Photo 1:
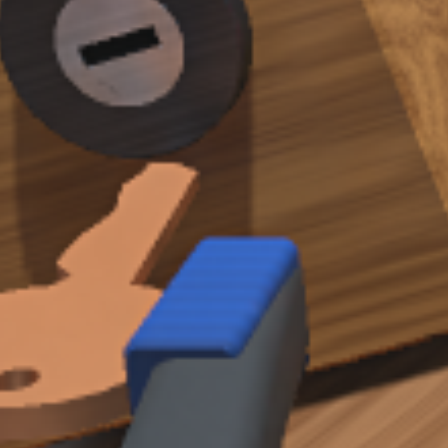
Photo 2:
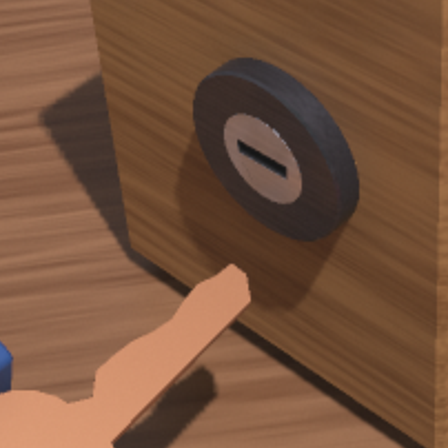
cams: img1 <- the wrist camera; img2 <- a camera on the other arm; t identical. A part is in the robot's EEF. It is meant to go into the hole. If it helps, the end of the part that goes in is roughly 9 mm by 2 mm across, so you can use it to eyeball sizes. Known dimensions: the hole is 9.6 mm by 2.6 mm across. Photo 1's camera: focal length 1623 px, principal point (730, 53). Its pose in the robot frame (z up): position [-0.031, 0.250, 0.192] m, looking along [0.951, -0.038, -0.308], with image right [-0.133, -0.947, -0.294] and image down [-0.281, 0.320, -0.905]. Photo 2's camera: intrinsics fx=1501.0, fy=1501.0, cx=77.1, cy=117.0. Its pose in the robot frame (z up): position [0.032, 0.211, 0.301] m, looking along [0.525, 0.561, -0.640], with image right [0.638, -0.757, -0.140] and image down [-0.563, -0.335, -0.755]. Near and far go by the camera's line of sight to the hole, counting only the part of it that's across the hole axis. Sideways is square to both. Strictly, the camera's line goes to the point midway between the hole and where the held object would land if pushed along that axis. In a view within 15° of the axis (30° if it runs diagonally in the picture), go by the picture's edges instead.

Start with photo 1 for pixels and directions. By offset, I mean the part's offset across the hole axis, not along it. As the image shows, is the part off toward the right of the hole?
Yes
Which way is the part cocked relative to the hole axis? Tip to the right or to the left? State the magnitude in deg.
5.7° left
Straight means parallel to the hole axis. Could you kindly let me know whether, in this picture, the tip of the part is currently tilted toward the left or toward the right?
The tip is tilted toward the left.
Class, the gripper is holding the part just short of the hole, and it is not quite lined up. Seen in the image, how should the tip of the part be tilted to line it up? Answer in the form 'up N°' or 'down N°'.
up 2.0°
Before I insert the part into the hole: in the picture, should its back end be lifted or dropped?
Dropped
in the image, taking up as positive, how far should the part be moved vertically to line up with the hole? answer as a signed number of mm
+11.5 mm
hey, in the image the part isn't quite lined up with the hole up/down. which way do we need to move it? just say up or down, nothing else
up
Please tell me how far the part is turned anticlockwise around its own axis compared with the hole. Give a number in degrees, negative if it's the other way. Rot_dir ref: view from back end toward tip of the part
-17.1
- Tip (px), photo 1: (163, 171)
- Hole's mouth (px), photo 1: (119, 46)
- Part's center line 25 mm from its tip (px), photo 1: (103, 262)
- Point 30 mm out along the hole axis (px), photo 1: (11, 143)
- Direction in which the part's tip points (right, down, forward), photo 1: [-0.10, -0.29, 0.95]
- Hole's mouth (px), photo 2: (262, 159)
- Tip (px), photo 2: (237, 272)
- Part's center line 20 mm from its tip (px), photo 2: (148, 360)
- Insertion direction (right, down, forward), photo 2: [0.74, -0.51, 0.44]
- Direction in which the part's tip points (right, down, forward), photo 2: [0.66, -0.55, 0.51]
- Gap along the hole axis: 10.0 mm
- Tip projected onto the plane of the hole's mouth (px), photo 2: (284, 234)
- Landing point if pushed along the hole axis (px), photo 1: (191, 138)
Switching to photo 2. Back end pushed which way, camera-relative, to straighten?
Away from the camera.
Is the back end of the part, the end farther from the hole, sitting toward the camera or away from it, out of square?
Toward the camera
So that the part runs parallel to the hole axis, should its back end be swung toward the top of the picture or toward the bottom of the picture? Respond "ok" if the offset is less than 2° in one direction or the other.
Up
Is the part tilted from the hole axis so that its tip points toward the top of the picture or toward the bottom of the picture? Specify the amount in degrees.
4.7° up
